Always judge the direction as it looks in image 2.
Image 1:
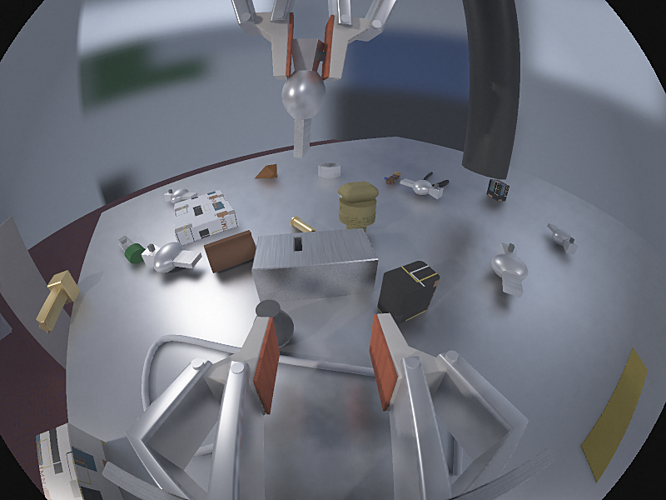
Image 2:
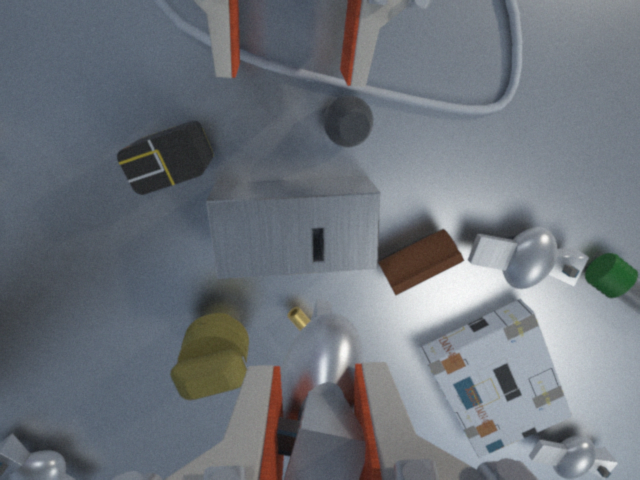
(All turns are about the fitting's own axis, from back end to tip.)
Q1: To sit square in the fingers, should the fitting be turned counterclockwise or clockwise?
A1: counterclockwise
